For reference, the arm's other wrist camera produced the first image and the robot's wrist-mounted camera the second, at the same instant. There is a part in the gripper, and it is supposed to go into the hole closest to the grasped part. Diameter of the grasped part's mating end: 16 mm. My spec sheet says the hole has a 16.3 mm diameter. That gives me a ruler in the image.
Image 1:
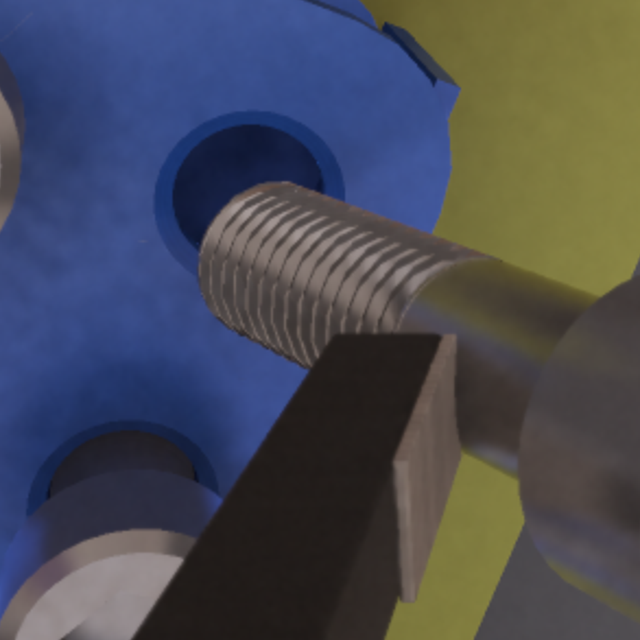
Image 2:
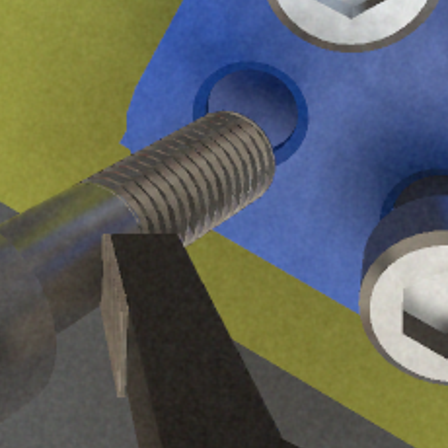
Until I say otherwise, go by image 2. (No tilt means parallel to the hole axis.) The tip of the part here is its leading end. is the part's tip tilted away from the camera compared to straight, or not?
no
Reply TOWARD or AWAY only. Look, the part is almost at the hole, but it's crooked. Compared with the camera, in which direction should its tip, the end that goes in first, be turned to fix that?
AWAY
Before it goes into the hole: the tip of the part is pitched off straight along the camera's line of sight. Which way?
Toward the lens
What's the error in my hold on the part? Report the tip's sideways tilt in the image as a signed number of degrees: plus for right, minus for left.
19°
